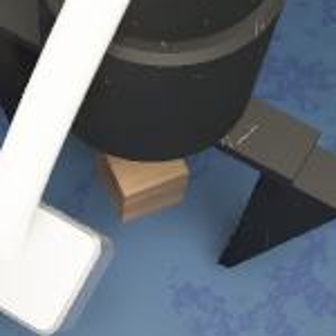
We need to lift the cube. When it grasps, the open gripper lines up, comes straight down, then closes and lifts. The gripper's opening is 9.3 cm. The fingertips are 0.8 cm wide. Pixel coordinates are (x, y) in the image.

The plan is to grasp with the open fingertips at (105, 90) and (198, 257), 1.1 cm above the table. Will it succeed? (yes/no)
yes
